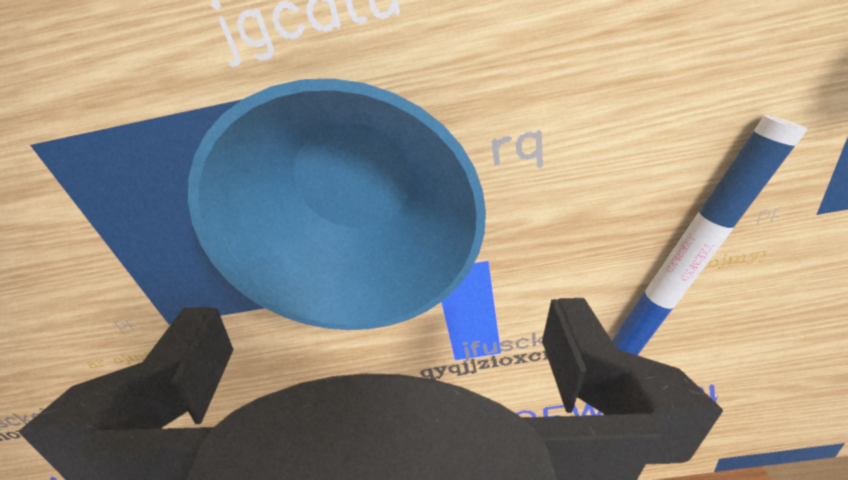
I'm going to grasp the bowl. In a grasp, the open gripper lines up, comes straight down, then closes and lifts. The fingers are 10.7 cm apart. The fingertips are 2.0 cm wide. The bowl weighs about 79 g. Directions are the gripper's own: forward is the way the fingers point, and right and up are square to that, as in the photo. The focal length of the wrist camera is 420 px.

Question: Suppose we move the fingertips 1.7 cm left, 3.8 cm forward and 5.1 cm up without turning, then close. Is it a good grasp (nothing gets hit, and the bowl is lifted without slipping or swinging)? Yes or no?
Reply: Yes

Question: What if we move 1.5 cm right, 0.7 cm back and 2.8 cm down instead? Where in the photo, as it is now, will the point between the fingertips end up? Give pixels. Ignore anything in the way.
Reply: (431, 392)

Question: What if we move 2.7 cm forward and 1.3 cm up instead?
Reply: (388, 245)

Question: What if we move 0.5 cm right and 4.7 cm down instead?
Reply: (407, 407)

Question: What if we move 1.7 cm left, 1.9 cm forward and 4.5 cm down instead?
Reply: (356, 366)

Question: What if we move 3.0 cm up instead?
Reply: (381, 253)

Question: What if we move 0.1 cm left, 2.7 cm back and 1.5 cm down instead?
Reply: (382, 425)

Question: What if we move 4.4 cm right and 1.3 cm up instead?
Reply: (521, 291)
